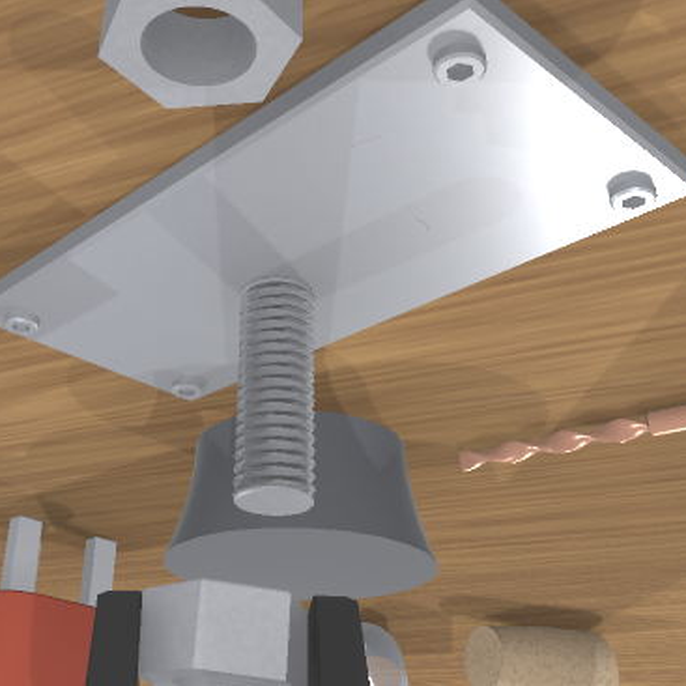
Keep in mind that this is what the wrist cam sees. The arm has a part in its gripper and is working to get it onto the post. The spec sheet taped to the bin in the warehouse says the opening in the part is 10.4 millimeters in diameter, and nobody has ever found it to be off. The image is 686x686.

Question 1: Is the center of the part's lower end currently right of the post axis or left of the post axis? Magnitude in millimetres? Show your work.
Leading end at (228, 600), post at (273, 503)
Gap along the axis ≈ 12.7 mm
Pushed straight on, it lands at (232, 484)
Its miss has a component of 41.2 px left
Scale that way ≈ 8.64 px/mm
Offset = 41.2 / 8.64 = 4.8 mm
So: left, 4.8 mm

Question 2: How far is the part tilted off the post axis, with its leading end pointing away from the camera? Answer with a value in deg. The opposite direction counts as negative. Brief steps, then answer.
If it were straight, the part would be seen about 77° from end-on
It's seen about 77° from end-on
Its rear end leans 77 - 77 = 0°
So: 0

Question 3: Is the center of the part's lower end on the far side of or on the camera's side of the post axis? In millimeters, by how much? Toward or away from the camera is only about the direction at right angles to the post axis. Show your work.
Leading end at (228, 600), post at (273, 503)
Gap along the axis ≈ 12.7 mm
Pushed straight on, it lands at (232, 484)
Its miss has a component of 17.9 px towards the camera
Scale that way ≈ 2.77 px/mm
Offset = 17.9 / 2.77 = 6.5 mm
So: camera's side, 6.5 mm
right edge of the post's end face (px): (314, 505)
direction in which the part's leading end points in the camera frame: [0.09, -0.84, 0.53]
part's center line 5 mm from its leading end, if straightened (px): (226, 650)
